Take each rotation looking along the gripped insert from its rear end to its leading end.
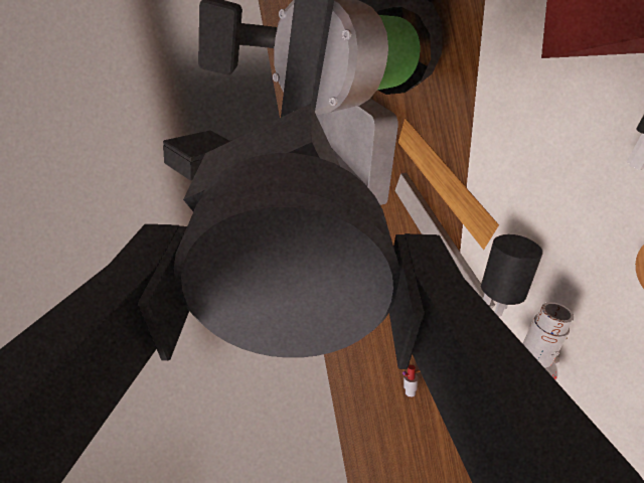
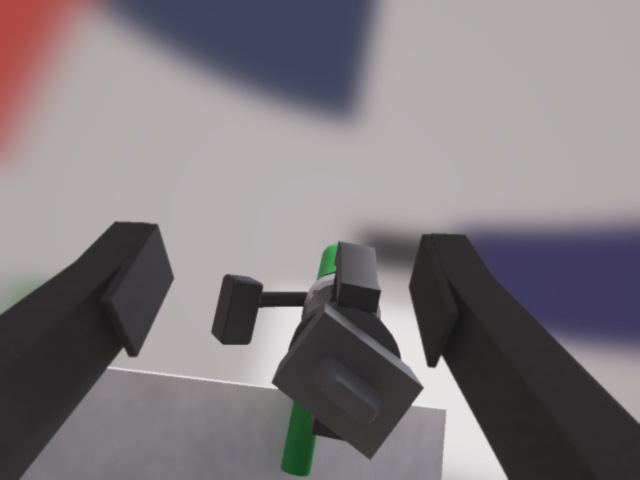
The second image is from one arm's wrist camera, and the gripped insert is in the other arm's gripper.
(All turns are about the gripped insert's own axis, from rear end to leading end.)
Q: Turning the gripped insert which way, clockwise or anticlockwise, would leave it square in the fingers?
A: Clockwise
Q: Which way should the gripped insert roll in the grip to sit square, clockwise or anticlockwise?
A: Clockwise
